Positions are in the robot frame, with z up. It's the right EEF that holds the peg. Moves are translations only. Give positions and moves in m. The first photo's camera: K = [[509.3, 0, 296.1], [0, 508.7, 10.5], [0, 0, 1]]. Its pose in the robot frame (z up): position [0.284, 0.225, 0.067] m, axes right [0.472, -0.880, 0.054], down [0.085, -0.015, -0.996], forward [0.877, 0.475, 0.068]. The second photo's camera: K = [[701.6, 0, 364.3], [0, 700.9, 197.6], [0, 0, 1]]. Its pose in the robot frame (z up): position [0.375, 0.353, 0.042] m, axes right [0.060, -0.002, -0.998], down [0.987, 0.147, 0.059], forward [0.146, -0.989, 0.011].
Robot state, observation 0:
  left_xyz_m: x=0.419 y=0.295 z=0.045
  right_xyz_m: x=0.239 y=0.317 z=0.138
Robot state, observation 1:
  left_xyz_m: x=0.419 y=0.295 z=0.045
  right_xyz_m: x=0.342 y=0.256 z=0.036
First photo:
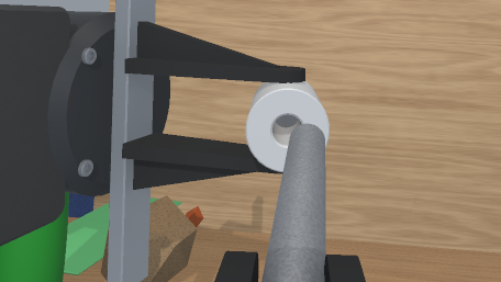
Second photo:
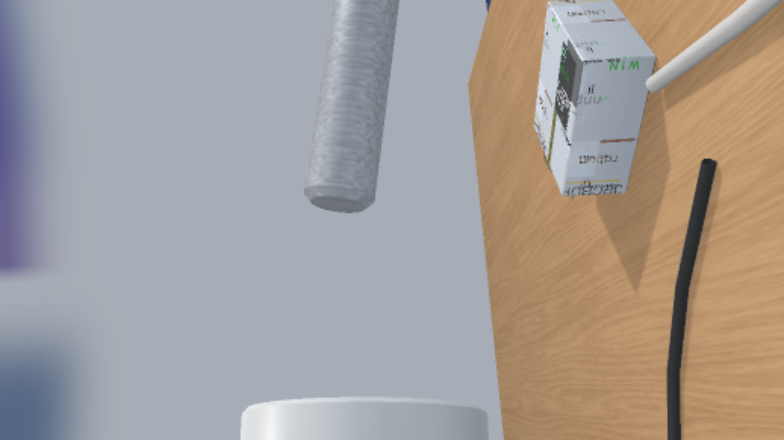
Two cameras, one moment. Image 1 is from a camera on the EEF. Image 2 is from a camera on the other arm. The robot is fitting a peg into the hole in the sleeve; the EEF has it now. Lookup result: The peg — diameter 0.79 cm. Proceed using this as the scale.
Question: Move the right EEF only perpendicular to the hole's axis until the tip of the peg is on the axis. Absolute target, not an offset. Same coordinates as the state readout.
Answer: x=0.340 y=0.259 z=0.033
